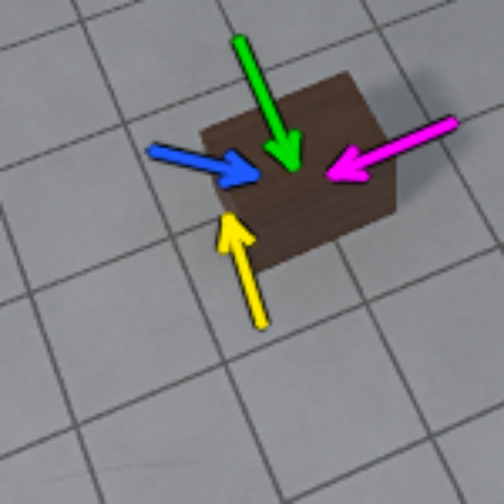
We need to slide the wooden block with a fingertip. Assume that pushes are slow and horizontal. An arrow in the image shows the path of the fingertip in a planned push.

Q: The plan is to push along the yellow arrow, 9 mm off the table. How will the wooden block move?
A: It slides, and turns clockwise by about 40° (seen from above).
